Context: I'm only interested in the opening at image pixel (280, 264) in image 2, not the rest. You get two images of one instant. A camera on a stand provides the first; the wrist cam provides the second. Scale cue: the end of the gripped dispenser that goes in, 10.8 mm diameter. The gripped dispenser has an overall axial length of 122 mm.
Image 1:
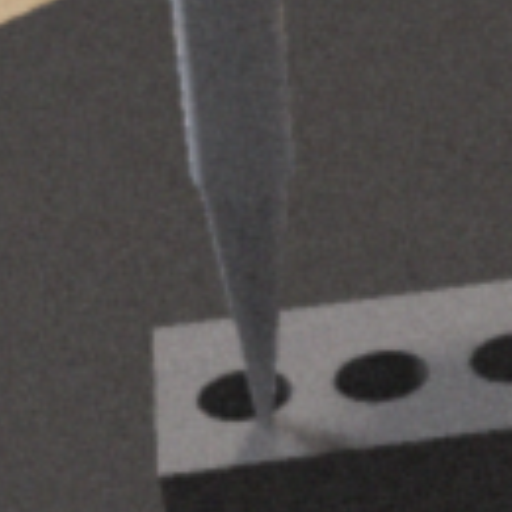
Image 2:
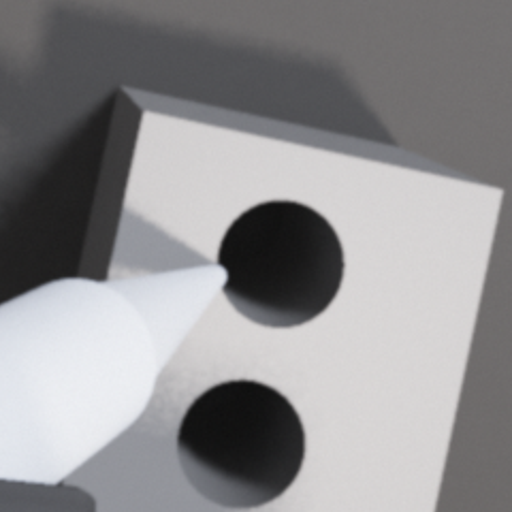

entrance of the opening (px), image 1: (244, 395)
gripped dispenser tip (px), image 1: (265, 414)
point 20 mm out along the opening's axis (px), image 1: (221, 263)
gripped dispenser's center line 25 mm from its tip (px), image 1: (253, 285)
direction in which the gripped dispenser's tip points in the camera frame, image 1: [-0.01, 0.55, 0.84]
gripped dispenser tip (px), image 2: (215, 276)
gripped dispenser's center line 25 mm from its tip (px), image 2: (149, 316)
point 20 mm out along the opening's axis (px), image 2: (310, 296)
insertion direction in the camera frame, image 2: [-0.02, 0.02, 1.00]
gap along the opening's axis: 0 mm
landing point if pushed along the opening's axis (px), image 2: (214, 275)
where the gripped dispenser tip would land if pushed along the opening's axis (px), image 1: (265, 417)

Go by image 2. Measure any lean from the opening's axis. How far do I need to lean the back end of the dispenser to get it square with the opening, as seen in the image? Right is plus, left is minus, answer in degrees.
19°

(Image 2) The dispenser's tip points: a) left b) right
b

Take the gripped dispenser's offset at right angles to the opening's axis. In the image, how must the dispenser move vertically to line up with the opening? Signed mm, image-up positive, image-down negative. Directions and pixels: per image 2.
+1 mm

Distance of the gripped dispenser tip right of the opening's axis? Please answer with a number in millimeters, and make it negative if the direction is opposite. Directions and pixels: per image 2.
-7

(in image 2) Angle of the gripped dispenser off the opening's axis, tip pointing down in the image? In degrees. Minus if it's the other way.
0

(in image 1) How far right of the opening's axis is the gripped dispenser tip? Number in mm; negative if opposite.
+2

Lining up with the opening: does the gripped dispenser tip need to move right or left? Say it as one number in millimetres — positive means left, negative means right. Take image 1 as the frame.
+2
